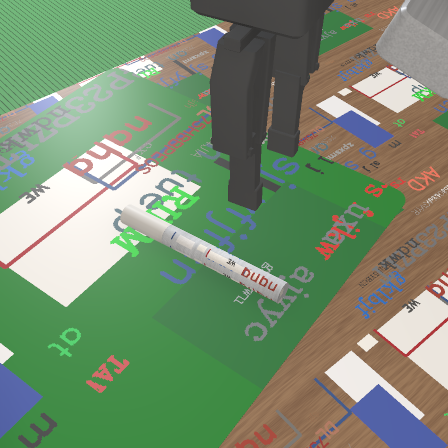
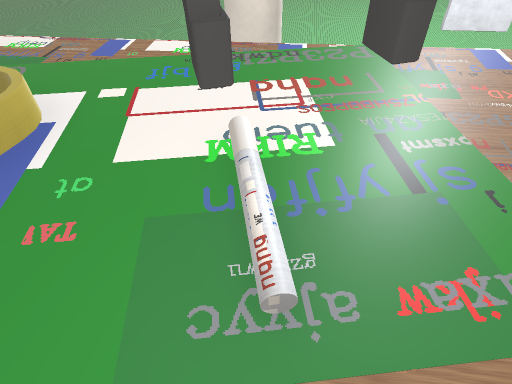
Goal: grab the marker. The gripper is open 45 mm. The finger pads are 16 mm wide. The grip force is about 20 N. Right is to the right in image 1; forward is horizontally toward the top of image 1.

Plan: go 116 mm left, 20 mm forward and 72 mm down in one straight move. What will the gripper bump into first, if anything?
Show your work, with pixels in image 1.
Path of the gripper's tip: (264, 174) to (98, 231)
Height above the table: 97 mm to 25 mm
Nothing is in the way.
Answer: Nothing
